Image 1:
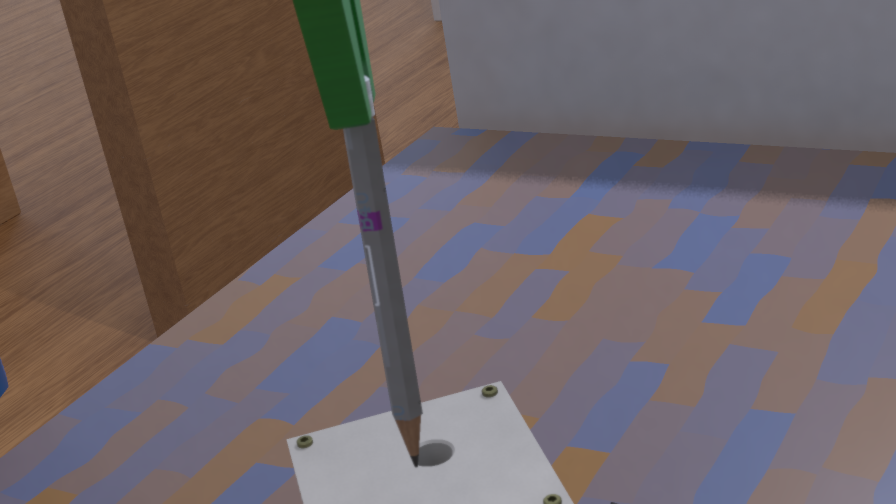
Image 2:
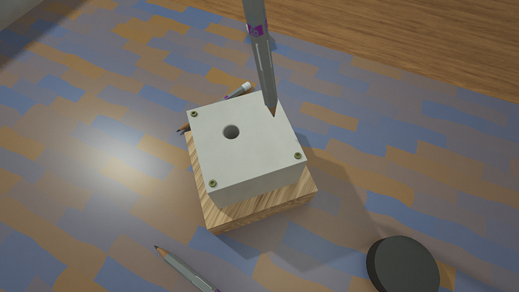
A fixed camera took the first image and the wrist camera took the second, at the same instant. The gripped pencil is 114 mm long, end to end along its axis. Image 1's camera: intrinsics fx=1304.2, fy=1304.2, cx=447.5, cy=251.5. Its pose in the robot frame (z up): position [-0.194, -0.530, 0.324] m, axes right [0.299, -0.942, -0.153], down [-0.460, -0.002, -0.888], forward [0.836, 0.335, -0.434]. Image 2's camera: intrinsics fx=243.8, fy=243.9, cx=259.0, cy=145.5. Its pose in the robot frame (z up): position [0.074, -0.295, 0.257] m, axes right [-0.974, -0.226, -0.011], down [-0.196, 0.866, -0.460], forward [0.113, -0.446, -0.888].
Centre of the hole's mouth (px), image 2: x=231, y=131
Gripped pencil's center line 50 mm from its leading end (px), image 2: x=264, y=66

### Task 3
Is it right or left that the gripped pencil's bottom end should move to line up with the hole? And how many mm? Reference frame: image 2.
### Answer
Left, 33.2 mm
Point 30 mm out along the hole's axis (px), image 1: x=416, y=372
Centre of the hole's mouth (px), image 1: x=431, y=452
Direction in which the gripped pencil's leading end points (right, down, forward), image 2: [0.15, 0.45, 0.88]
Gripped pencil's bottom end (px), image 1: x=416, y=466
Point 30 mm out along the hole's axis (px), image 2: x=226, y=109
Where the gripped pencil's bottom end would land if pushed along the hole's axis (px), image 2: x=272, y=129
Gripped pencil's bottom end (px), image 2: x=273, y=116

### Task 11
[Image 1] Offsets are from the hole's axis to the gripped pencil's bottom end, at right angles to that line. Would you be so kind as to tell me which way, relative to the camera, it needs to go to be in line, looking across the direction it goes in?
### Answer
Away from the camera

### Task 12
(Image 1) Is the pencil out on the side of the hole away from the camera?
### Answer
No

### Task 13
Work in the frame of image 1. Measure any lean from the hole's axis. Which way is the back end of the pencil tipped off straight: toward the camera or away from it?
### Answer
The back end is tipped away from the camera.

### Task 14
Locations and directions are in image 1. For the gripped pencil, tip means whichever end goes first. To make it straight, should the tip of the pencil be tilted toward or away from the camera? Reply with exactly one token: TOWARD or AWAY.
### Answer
AWAY
